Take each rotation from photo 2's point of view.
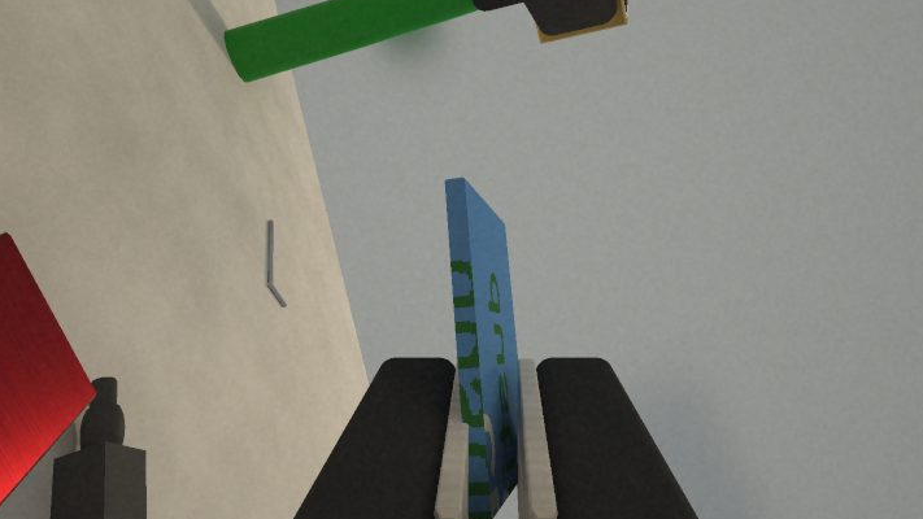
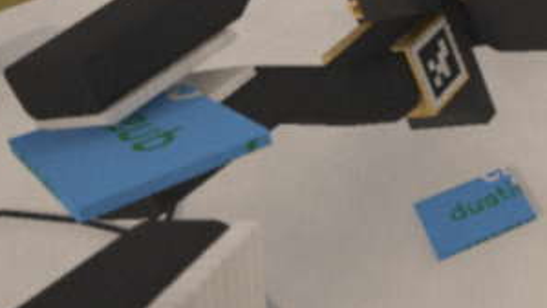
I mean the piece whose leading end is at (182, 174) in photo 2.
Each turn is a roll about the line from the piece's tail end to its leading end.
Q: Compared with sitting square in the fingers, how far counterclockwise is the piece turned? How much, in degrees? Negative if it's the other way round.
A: -11
